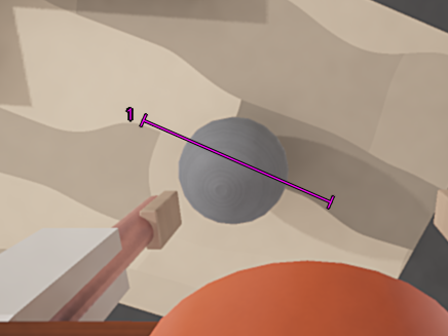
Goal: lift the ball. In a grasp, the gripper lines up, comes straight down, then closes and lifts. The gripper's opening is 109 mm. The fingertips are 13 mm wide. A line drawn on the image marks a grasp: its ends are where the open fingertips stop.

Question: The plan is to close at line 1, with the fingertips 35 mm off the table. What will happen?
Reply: It's held firmly, and lifts cleanly.
